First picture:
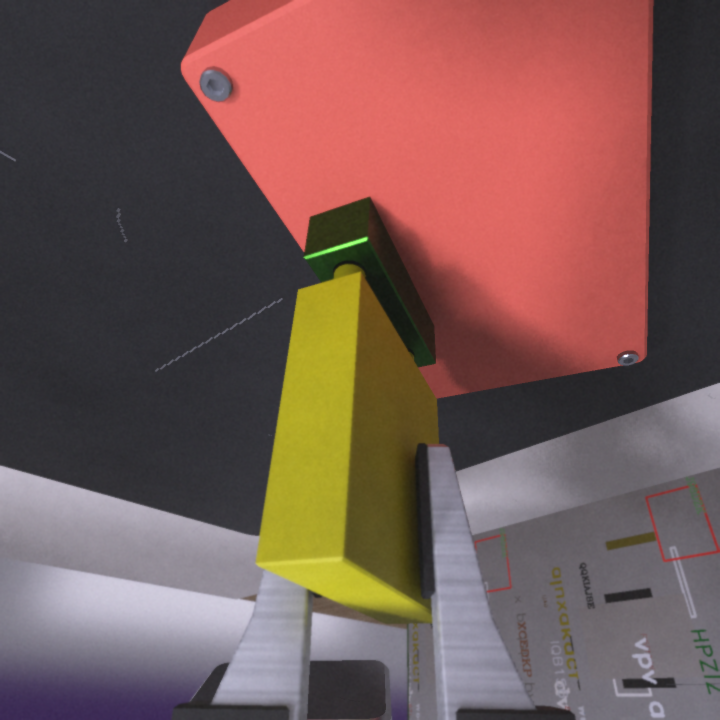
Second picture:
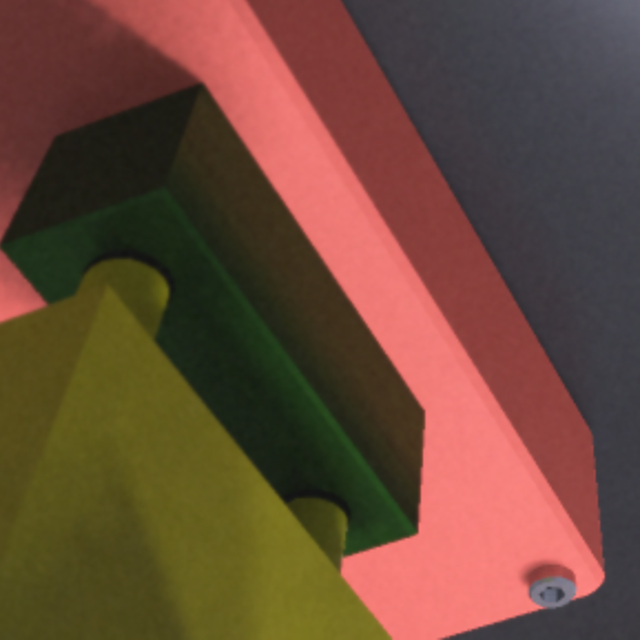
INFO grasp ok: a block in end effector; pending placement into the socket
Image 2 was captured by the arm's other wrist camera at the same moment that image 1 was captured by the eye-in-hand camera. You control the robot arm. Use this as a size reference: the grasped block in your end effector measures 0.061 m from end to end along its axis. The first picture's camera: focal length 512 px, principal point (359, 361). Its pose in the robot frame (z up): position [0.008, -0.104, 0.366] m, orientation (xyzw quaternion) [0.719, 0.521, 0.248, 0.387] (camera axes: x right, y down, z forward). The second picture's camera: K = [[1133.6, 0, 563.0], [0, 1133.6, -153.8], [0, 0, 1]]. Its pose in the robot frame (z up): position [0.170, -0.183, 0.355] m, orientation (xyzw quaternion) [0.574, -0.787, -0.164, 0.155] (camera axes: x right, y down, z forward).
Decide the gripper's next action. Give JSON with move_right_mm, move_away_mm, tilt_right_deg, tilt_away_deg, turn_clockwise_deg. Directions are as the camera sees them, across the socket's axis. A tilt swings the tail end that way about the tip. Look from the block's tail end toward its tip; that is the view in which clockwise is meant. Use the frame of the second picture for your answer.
{"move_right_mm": 0.1, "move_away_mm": 0.1, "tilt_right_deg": 0, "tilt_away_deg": 0, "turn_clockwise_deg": 0}
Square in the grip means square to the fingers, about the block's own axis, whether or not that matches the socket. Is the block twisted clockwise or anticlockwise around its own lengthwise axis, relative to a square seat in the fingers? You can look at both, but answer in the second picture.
anticlockwise
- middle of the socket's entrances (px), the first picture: (377, 317)
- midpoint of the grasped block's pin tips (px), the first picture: (377, 318)
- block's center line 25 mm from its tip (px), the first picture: (374, 410)
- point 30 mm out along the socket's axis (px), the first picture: (373, 431)
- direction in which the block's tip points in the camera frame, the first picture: [0.05, -0.82, 0.58]
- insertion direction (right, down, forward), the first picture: [0.05, -0.82, 0.58]
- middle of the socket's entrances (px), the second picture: (226, 407)
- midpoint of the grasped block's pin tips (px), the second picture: (225, 408)
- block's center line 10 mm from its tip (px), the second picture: (198, 521)
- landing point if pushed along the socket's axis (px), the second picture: (225, 406)
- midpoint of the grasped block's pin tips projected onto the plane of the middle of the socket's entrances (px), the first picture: (377, 318)
